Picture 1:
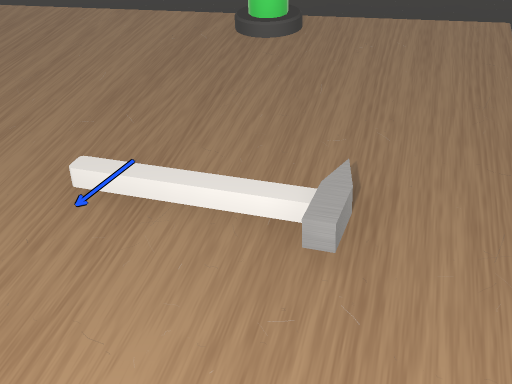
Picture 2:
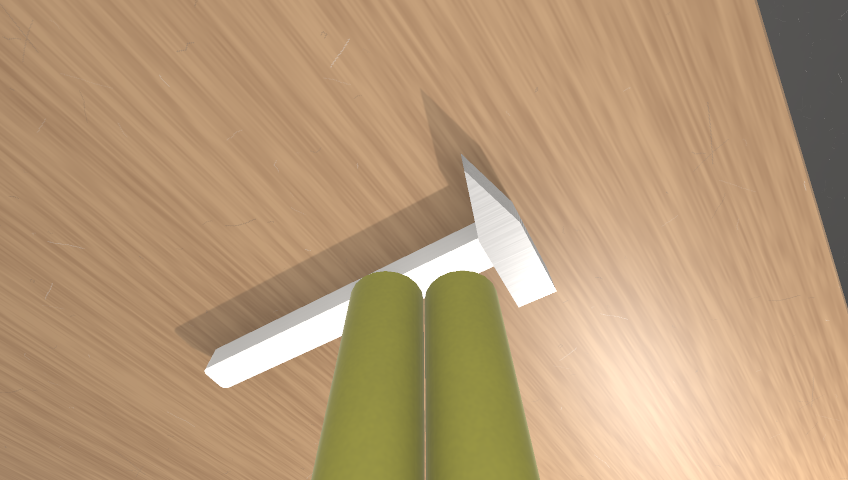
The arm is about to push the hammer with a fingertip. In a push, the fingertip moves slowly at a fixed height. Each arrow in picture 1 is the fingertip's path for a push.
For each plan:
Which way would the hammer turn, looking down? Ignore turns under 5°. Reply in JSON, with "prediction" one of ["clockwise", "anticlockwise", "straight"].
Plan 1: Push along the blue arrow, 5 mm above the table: {"prediction": "anticlockwise"}
